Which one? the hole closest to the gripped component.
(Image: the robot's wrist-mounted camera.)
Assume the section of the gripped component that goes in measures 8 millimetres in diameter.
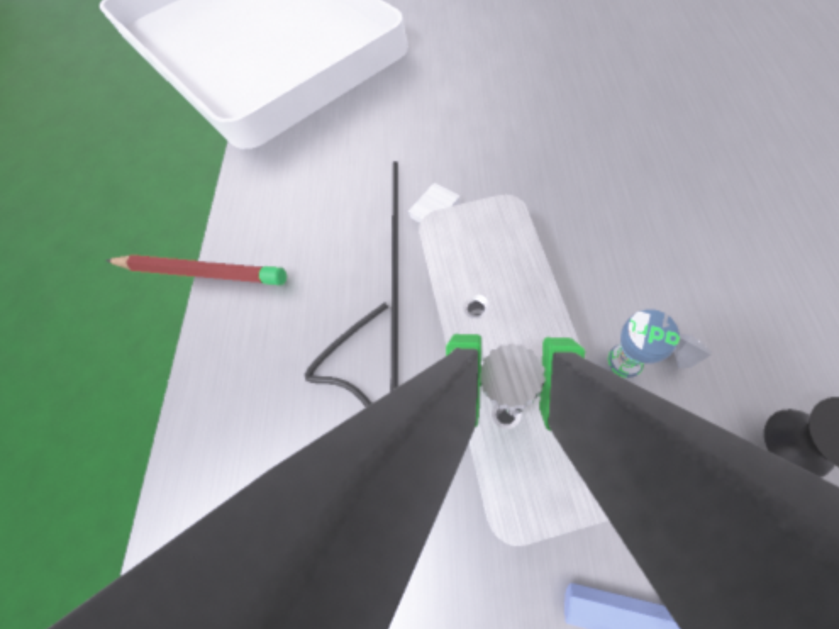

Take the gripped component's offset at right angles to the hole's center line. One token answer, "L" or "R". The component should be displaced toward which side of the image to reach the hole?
L

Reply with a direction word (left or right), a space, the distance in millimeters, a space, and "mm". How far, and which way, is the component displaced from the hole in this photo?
right 3.2 mm

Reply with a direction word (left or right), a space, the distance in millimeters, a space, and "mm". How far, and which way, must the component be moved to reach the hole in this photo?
left 3.2 mm

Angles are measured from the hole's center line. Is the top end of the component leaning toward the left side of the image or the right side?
Left side

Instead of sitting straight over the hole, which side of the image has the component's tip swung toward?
Right

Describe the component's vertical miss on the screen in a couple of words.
Too far up

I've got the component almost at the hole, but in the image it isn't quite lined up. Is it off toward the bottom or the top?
top
